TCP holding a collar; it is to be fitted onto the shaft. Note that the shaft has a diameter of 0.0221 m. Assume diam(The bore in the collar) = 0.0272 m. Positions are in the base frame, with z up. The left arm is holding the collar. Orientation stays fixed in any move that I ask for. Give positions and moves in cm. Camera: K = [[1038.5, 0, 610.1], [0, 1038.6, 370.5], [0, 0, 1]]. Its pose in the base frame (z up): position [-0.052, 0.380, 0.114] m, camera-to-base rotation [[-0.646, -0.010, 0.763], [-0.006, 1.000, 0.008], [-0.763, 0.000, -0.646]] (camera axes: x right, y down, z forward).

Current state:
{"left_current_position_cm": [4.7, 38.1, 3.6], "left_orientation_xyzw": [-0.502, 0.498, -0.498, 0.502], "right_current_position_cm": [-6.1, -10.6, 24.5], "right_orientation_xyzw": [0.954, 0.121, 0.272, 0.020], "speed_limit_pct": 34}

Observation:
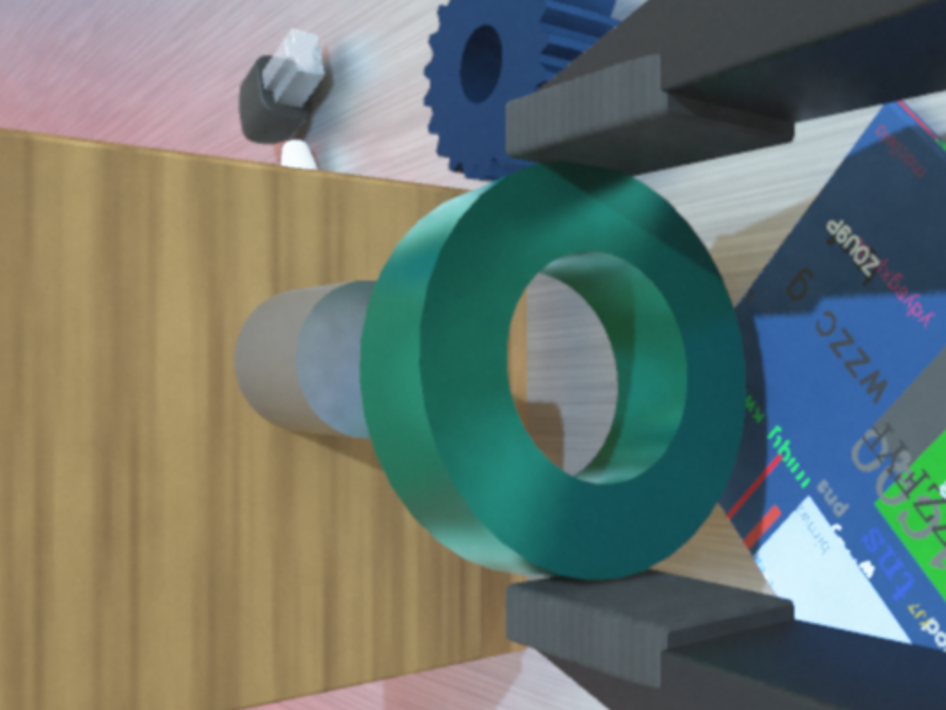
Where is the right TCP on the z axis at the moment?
24.5 cm
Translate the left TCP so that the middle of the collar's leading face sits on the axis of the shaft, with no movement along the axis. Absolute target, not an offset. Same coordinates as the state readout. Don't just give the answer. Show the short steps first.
Now at [4.7, 38.1, 3.6]
Move by [0.0, -0.3, 1.0]
x: 4.7 + 0.0 = 4.7
y: 38.1 - 0.3 = 37.8
z: 3.6 + 1.0 = 4.6
Answer: [4.7, 37.8, 4.6]
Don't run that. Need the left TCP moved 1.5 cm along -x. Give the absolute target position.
[3.2, 38.1, 3.6]
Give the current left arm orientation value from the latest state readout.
[-0.502, 0.498, -0.498, 0.502]
